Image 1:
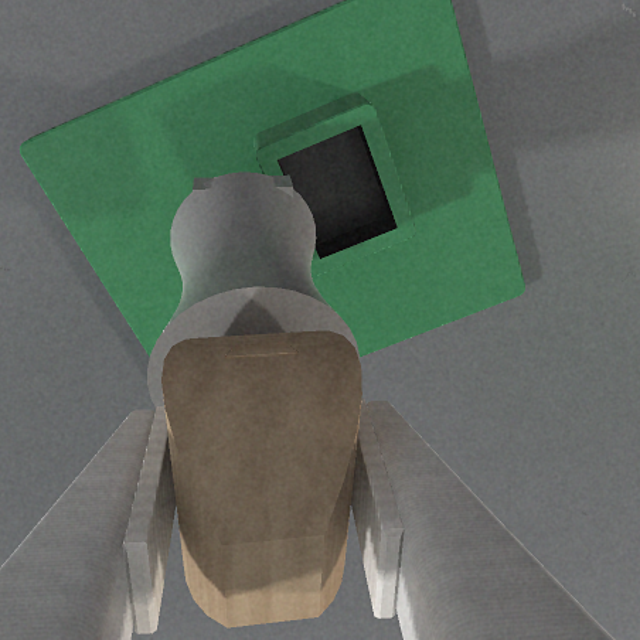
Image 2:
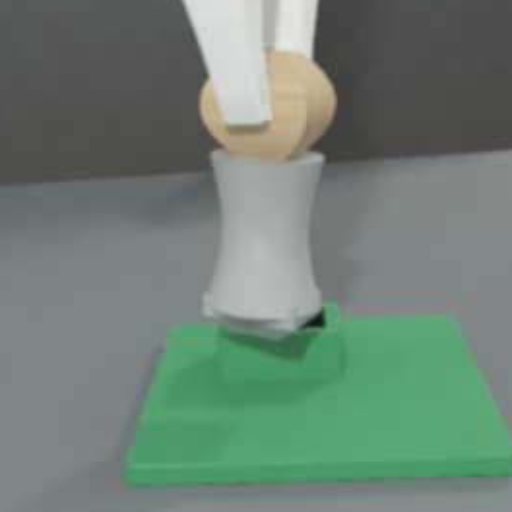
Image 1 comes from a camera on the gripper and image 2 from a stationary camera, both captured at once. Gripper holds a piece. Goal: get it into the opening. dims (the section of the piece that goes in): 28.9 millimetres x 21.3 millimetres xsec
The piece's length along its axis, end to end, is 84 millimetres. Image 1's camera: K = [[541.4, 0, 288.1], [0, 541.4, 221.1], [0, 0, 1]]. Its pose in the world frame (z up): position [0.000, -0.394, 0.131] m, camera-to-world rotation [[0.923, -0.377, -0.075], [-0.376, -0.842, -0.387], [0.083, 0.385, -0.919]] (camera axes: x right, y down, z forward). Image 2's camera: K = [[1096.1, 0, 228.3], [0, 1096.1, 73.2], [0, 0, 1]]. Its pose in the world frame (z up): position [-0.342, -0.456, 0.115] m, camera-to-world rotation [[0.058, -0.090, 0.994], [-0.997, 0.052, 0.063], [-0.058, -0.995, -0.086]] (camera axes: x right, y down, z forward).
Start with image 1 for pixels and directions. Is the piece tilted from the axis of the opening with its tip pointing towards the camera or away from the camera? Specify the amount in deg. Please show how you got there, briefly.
Tip at (242, 223)
50 mm back along its center line: (254, 363)
If it were straight, that would be at (244, 345)
The difference has a component of 20.8 px away from the camera
At about 5.19 px/mm, that's 20.8 / 5.19 = 4.0 mm
Its back end leans asin(4.0 / 50) = 5° that way, so its tip points towards the camera
Final answer: 5 deg towards
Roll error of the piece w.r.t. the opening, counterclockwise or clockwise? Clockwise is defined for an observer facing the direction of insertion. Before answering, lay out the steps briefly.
Across its tip, its midline runs from (218, 224) to (266, 222)
Matched to the opening, that would run from (221, 232) to (264, 214)
So it's rolled about 23° clockwise
Final answer: Clockwise
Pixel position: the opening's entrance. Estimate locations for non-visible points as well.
(339, 195)
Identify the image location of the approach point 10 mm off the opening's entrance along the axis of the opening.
(346, 209)
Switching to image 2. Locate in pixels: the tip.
(262, 330)
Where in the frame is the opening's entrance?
(279, 318)
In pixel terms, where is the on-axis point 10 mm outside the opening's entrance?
(277, 288)
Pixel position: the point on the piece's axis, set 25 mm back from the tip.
(264, 248)
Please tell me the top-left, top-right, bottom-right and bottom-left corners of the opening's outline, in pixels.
(235, 309), (324, 306), (326, 327), (231, 331)
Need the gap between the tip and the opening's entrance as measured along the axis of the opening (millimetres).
4.3
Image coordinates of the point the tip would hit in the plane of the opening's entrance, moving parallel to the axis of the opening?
(263, 344)
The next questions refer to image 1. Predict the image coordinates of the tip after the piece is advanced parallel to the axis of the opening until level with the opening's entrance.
(242, 216)
